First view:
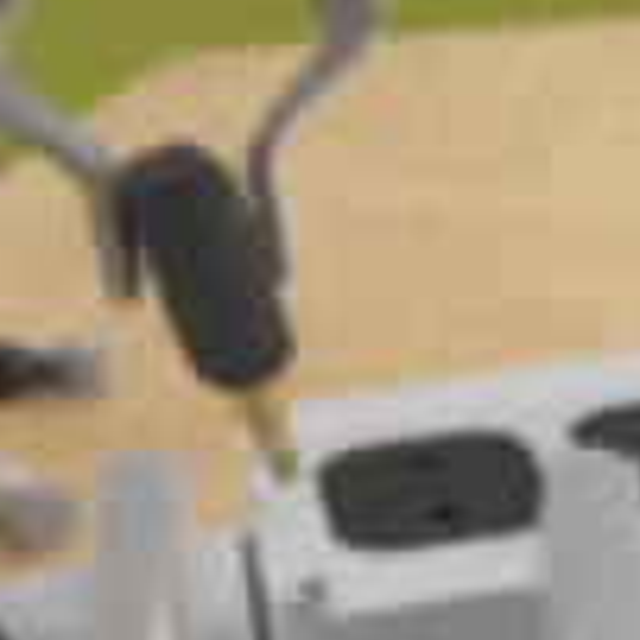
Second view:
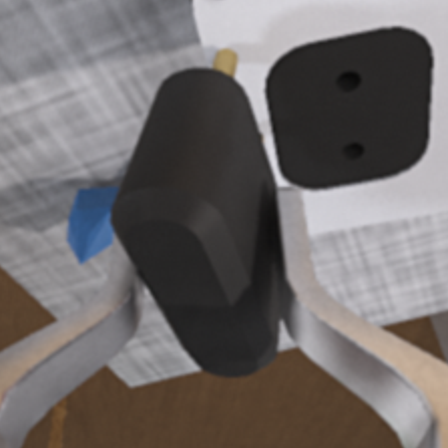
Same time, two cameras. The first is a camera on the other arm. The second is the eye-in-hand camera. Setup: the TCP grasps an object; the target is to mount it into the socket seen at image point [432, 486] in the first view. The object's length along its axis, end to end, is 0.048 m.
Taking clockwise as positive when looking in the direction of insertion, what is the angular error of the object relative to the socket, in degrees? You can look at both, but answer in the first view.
-6°
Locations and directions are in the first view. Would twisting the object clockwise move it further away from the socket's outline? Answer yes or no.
No
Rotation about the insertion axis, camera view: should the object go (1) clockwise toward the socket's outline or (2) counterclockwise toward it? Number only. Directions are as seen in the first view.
1
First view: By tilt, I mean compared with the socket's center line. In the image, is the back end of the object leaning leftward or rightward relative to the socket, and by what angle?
Leftward, 12°
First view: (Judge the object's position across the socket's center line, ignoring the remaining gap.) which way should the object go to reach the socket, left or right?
right
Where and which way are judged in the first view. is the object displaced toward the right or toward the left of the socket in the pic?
toward the left
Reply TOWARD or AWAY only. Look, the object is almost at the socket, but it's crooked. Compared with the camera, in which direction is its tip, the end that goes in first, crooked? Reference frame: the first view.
TOWARD
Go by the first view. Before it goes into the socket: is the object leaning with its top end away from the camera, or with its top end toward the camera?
away
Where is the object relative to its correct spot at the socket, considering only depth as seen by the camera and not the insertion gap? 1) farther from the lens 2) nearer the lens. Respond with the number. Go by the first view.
1
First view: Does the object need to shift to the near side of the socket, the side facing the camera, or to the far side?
near
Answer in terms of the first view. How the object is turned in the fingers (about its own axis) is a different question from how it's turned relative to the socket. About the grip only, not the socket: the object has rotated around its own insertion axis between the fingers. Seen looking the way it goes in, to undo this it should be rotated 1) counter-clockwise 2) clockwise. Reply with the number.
2
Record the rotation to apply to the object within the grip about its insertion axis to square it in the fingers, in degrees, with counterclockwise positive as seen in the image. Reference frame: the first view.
-18°
